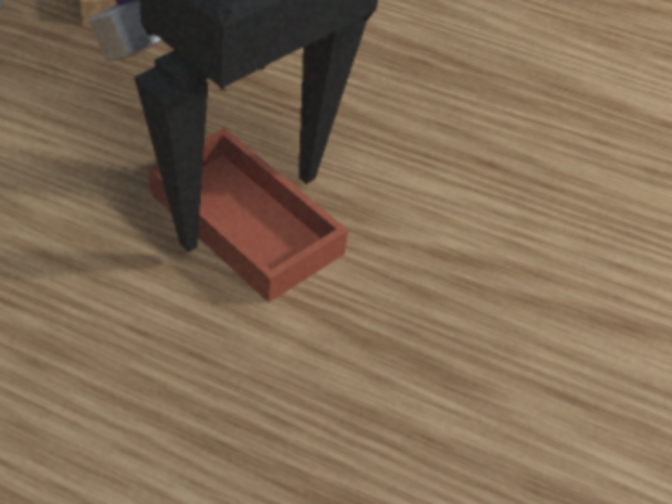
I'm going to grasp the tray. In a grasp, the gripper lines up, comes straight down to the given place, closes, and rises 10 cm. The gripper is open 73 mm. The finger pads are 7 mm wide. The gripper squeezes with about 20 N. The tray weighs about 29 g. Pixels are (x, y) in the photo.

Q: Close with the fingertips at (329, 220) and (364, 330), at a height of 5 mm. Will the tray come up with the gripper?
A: No.
